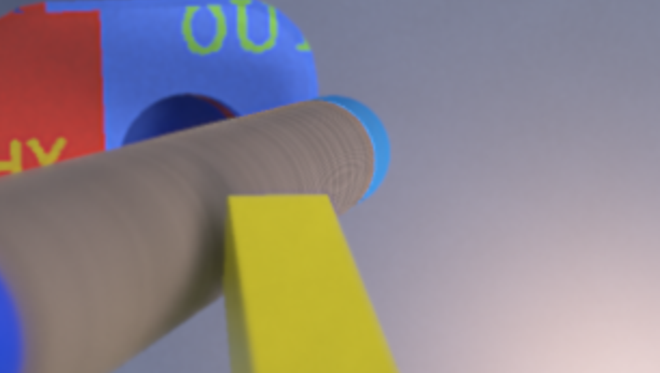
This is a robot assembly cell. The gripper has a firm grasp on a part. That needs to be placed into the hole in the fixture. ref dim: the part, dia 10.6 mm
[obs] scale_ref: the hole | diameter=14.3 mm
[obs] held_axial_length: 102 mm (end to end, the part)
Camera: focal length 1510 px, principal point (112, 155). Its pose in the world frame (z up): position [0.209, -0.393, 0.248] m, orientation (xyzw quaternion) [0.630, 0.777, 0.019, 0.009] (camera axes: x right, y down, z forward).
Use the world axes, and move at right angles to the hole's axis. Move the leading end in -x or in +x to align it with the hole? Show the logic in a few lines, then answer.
Move right ≈ -13.1 mm, along [-0.21, 0.98, 0.00]
Move down in the image ≈ 1.7 mm, along [0.98, 0.21, 0.00]
x: -13.1 × -0.21 + 1.7 × 0.98 = 4.4 mm
Answer: +x
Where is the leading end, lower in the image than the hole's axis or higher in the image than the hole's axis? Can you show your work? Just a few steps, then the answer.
Leading end at (335, 150), hole at (189, 163)
Gap along the axis ≈ 10.8 mm
Pushed straight in, it lands at (318, 146)
Its miss has a component of 16.7 px up in the image
Scale that way ≈ 9.89 px/mm
Offset = 16.7 / 9.89 = 1.7 mm
Answer: Higher
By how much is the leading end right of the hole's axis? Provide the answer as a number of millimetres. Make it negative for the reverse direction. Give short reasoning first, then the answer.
Leading end at (335, 150), hole at (189, 163)
Gap along the axis ≈ 10.8 mm
Pushed straight in, it lands at (318, 146)
Its miss has a component of 129.1 px right
Scale that way ≈ 9.9 px/mm
Offset = 129.1 / 9.9 = 13.0 mm
Answer: 13.0
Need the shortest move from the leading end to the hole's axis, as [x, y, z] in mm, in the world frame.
[4.4, -12.4, 0.0]
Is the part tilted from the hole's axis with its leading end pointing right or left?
Right
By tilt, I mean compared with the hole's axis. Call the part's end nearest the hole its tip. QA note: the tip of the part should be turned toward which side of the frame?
Left
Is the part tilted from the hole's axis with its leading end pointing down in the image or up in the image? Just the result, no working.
Up
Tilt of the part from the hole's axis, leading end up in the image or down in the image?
Up
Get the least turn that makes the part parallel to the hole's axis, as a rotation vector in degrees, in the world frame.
[-18, -7, 0]
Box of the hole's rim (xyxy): [119, 93, 259, 233]
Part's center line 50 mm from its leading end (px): (188, 217)
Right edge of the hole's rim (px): (259, 163)
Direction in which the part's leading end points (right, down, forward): [0.32, -0.09, 0.94]
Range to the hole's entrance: 15.3 cm
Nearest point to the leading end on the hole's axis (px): (196, 168)
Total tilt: 20°
